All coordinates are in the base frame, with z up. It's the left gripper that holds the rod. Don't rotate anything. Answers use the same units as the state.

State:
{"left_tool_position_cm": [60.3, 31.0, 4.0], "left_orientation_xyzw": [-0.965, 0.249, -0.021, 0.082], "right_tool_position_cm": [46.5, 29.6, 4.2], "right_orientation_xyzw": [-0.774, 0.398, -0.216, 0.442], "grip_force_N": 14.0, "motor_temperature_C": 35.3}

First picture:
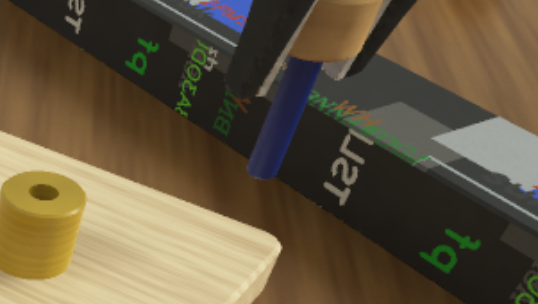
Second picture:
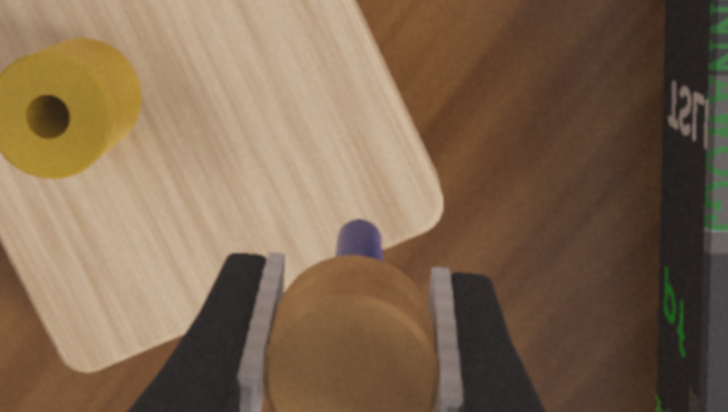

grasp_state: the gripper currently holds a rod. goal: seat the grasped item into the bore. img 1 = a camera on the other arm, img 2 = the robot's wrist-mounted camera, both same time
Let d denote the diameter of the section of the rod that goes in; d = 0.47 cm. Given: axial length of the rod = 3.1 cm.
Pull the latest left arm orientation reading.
[-0.965, 0.249, -0.021, 0.082]
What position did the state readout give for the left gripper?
[60.3, 31.0, 4.0]
